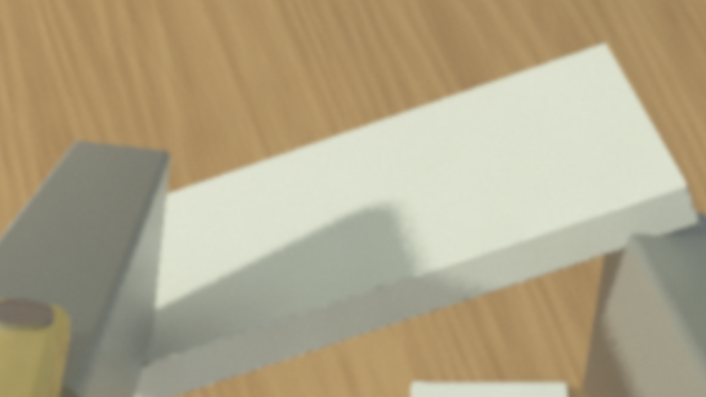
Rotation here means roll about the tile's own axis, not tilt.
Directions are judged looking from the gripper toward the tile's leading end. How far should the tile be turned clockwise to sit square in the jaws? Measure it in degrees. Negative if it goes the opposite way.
27

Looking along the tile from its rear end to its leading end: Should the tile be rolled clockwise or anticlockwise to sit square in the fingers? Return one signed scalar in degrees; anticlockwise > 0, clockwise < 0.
-27

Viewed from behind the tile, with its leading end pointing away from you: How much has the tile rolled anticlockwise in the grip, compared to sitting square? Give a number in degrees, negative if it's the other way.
27
